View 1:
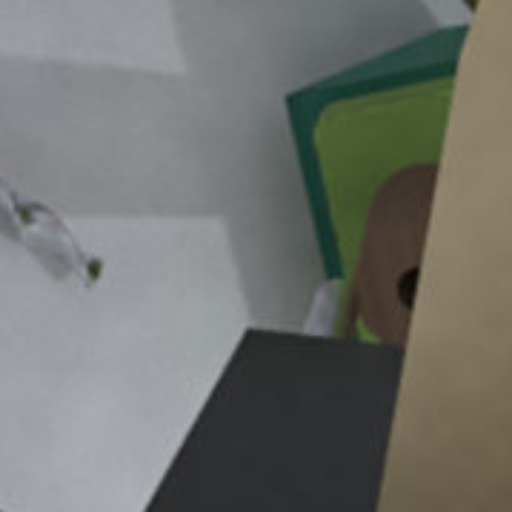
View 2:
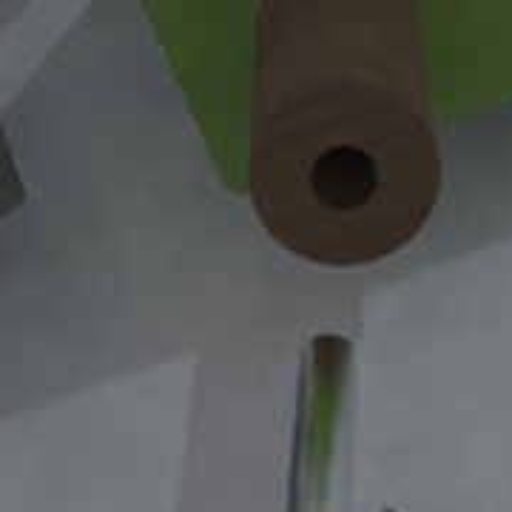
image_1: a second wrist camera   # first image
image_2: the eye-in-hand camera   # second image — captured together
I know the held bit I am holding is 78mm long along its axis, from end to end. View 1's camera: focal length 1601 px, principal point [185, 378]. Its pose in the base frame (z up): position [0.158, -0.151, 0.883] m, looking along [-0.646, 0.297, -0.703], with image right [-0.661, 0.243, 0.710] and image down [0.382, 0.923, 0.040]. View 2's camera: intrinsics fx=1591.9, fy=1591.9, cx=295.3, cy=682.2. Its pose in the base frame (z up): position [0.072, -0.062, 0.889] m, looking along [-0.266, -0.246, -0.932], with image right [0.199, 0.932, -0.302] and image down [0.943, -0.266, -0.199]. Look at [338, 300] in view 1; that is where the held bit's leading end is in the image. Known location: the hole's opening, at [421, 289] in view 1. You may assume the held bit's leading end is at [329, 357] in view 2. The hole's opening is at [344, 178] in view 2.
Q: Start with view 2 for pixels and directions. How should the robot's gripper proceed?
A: Tilt the held bit's tail end 3 degrees to the right, pivoting on its leading end. Move the held bit 2 mm to the right and 11 mm nearer to the camera. Then push it straight in.

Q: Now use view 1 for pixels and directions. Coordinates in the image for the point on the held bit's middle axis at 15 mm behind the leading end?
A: [330, 328]

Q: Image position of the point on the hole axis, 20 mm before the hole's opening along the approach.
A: [417, 331]

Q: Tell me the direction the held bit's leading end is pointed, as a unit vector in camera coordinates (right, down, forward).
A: [0.15, -0.29, 0.94]

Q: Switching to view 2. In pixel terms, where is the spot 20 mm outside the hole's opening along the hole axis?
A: [349, 270]

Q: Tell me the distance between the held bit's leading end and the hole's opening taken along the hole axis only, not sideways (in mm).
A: 17 mm

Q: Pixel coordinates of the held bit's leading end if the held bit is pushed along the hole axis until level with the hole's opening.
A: [326, 275]

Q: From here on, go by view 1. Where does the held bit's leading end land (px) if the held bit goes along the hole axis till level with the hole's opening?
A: [346, 265]
